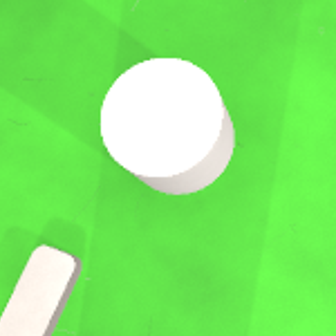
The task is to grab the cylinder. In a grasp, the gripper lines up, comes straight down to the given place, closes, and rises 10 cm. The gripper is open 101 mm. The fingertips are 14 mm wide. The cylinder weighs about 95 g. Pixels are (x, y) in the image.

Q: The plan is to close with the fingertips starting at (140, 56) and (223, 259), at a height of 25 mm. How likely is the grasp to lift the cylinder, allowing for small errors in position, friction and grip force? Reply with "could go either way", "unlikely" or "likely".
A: likely
